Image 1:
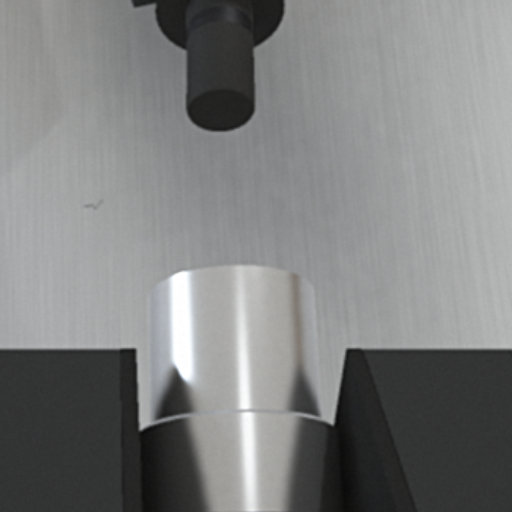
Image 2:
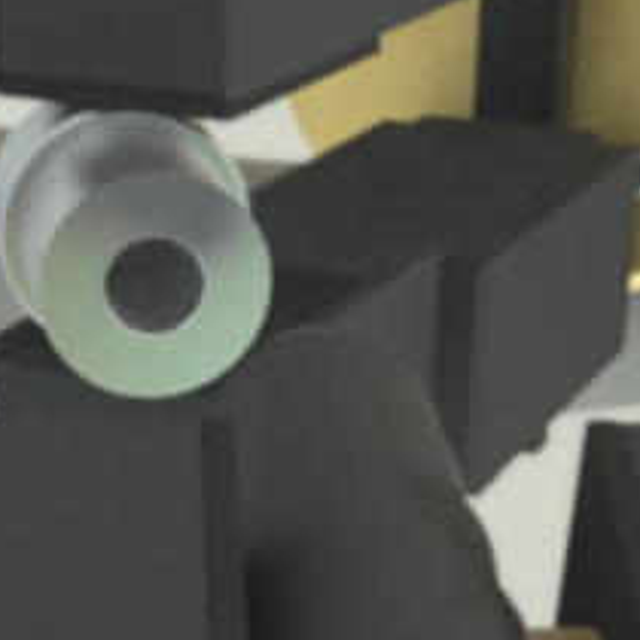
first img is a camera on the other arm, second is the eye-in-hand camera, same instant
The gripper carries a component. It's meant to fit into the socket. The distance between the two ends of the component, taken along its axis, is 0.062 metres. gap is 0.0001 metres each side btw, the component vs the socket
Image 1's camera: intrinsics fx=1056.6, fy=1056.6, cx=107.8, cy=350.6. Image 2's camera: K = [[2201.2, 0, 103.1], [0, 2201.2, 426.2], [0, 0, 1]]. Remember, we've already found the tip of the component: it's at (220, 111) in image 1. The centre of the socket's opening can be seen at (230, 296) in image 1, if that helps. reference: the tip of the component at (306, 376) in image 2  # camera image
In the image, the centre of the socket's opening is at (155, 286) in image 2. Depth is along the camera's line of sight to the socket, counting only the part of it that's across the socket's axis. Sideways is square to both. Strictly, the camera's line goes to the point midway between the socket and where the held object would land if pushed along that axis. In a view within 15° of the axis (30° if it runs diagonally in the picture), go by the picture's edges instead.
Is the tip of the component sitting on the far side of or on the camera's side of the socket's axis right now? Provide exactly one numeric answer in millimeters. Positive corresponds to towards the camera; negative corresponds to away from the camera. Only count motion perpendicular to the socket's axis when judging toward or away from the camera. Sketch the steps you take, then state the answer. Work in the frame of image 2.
Image 2: leading end at (306, 376), socket at (155, 286)
Image 1: leading end at (220, 111), socket at (230, 296)
Let g be the gap along the axis, d the offset away from image 2's camera, and s the offset to the right in image 2
s ≈ 5.6 mm
In image 2 it looks 9.8 mm out along the axis: 0.33 g + 0.94 d - 0.05 s = 9.8
In image 1 it looks 18.7 mm out along the axis: 0.94 g + 0.21 d + 0.28 s = 18.7
Solving: g = 17.2 mm, d = 4.7 mm
=> -4.7
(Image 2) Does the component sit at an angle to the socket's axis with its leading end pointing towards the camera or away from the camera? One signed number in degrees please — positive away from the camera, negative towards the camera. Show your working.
Leading end at (306, 376)
30 mm back along its center line: (349, 549)
If it were straight, that would be at (435, 567)
The difference has a component of 56.4 px towards the camera
At about 17.17 px/mm, that's 56.4 / 17.17 = 3.3 mm
Its back end leans asin(3.3 / 30) = 6° that way, so its leading end points away from the camera
=> +6
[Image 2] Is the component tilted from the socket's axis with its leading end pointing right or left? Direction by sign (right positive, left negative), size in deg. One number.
+6
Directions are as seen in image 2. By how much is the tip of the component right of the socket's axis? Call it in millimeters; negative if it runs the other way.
+5.6
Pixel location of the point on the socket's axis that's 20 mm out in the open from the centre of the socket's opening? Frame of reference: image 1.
(223, 122)
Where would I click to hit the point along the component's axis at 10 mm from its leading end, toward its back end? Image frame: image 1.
(219, 35)
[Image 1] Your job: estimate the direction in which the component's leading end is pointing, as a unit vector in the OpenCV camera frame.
[-0.04, 0.90, -0.44]
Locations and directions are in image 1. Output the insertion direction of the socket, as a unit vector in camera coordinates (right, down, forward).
[0.00, 0.95, -0.30]
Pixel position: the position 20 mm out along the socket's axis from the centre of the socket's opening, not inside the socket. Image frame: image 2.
(205, 379)
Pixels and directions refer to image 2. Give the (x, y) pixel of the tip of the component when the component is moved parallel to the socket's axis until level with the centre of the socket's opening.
(253, 297)
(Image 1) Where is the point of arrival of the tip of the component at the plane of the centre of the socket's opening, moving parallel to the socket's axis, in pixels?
(226, 270)
